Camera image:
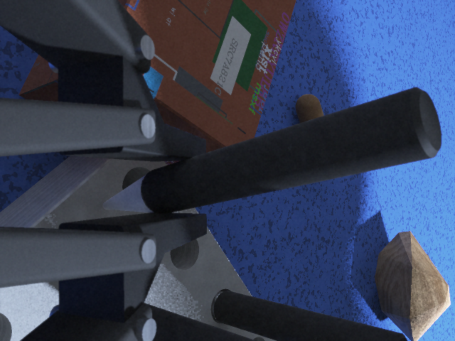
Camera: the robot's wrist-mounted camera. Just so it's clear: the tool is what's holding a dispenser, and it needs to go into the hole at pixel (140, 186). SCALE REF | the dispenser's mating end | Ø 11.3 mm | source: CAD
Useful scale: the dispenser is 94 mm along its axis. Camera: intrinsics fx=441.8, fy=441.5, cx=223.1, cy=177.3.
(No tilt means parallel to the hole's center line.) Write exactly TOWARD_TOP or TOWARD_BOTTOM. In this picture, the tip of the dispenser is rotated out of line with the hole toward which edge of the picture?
TOWARD_BOTTOM
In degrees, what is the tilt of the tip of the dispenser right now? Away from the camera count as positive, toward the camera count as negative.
-4.3°
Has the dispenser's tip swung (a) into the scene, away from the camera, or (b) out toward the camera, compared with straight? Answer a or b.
b
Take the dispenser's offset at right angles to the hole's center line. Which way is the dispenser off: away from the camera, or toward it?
toward
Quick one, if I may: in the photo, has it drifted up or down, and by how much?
Down, 6.2 mm
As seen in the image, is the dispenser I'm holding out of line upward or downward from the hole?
downward
